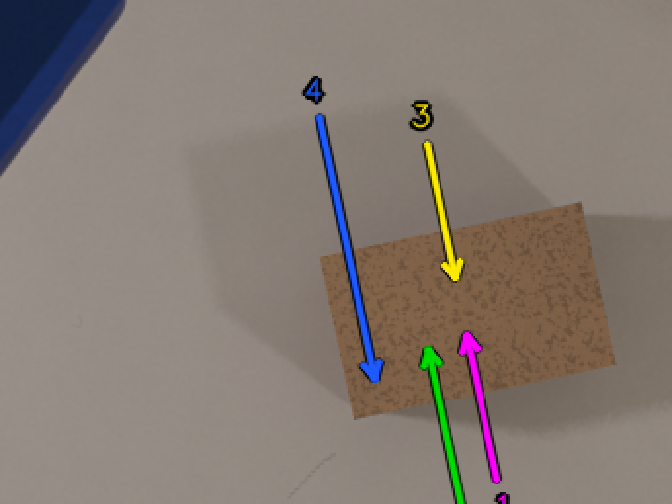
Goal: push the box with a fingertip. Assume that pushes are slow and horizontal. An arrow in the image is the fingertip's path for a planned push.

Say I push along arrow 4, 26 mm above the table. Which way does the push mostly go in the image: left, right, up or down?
down

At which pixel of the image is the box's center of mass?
(463, 311)

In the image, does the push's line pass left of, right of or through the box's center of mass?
Left of it

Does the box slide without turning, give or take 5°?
No.
